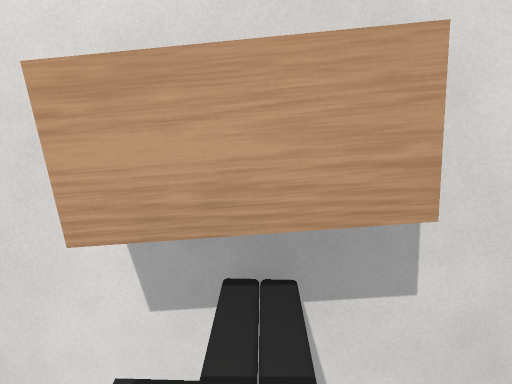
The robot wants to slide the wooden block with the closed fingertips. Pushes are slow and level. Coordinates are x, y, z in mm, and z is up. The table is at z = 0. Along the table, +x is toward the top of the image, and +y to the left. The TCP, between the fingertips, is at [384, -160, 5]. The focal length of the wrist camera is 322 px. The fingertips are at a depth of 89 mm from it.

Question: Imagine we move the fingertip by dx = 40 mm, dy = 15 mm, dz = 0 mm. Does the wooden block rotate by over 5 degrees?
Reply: Yes.

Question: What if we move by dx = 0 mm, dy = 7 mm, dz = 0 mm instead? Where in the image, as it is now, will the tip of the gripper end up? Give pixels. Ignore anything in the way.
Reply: [232, 313]

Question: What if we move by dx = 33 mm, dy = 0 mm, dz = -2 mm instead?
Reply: [259, 197]
